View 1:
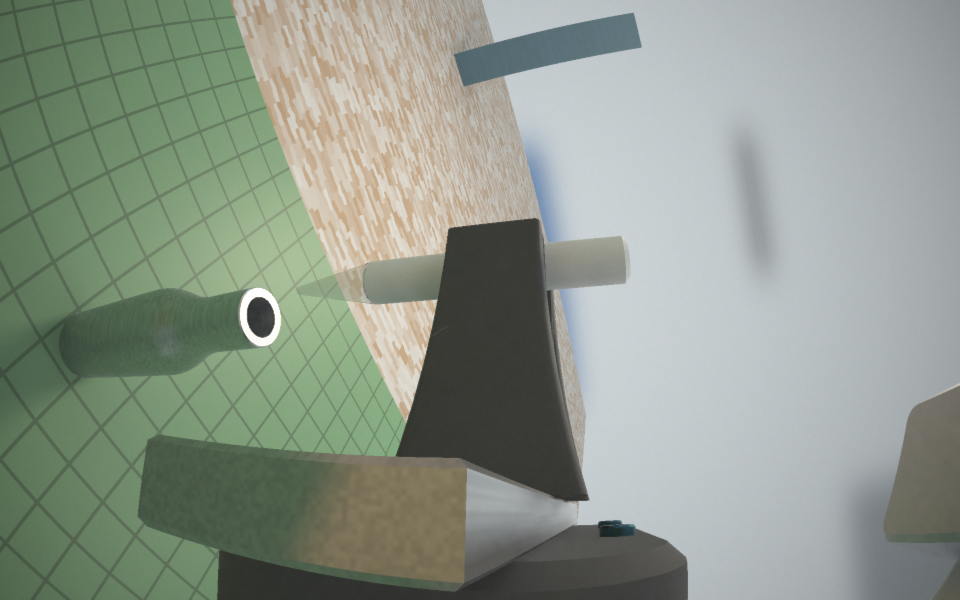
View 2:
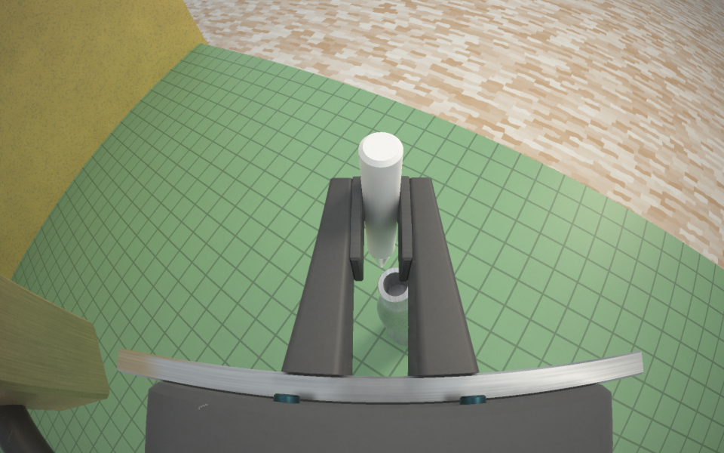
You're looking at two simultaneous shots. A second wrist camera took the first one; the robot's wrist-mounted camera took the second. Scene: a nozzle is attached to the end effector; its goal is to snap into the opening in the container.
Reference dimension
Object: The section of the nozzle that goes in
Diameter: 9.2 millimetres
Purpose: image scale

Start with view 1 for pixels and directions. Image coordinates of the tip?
(298, 290)

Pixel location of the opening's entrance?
(261, 317)

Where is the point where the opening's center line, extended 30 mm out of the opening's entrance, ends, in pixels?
(351, 303)

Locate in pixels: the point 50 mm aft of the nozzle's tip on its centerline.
(504, 270)

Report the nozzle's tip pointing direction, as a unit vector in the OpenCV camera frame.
[-0.97, 0.08, 0.21]

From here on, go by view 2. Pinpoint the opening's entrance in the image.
(395, 284)

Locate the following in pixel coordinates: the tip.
(381, 265)

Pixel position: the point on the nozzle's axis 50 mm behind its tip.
(381, 204)

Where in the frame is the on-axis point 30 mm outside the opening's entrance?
(388, 260)

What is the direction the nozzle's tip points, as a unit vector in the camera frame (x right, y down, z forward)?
[0.04, 0.45, 0.89]

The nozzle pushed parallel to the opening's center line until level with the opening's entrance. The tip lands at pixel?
(385, 277)

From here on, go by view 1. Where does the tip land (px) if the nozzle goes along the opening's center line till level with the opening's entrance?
(252, 299)

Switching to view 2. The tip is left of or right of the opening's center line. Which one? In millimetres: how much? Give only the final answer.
left, 3 mm

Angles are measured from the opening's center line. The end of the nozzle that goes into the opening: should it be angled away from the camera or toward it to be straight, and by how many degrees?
Toward the camera, 2°

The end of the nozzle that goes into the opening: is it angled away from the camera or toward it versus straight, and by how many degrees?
Away from the camera, 2°

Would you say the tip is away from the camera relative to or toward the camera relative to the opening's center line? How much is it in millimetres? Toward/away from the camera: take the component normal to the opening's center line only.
away, 4 mm

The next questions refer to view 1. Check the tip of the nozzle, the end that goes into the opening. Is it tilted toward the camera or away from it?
Toward the camera

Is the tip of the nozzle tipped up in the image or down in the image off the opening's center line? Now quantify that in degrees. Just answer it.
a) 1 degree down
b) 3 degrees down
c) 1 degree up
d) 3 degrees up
d

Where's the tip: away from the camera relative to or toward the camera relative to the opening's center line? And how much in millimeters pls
toward, 2 mm
